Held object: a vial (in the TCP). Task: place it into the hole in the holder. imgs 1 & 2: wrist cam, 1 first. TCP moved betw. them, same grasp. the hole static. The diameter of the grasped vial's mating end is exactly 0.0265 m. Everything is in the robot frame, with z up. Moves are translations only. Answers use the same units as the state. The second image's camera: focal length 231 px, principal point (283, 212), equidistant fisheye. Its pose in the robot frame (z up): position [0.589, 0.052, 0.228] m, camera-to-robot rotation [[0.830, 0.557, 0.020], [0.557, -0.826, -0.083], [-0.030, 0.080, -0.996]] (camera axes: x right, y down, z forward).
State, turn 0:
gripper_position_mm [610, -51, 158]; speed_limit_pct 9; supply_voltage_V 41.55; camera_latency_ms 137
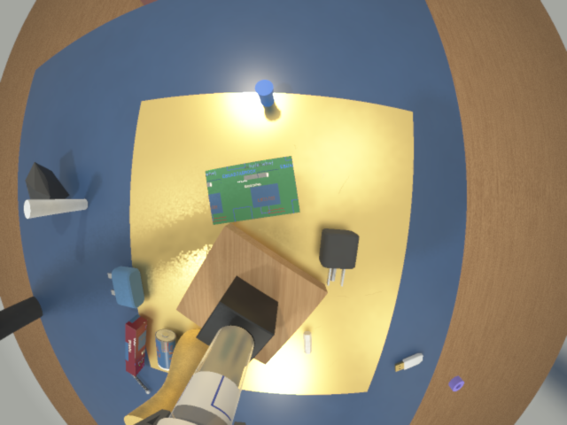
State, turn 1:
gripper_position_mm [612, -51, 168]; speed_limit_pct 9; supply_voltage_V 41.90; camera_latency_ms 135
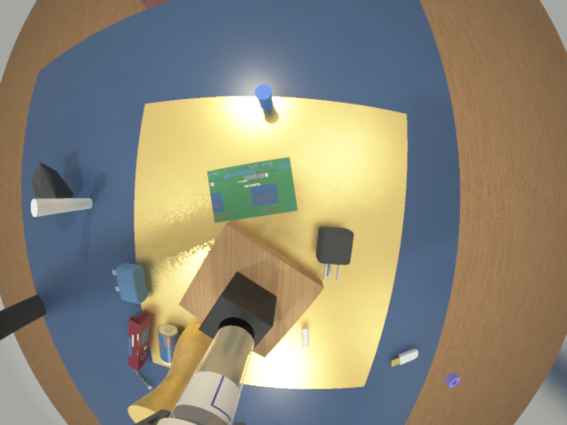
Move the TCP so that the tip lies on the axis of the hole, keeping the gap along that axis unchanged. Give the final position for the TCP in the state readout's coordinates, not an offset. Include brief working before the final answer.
Now at [612, -51, 168]
Move by [1, -10, 0]
x: 612 + 1 = 613
y: -51 - 10 = -61
z: 168 + 0 = 168
Answer: [613, -61, 168]
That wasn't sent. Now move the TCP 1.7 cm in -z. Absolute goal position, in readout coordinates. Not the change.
[612, -51, 151]
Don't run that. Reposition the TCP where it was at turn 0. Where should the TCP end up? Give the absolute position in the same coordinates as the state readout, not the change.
[610, -51, 158]
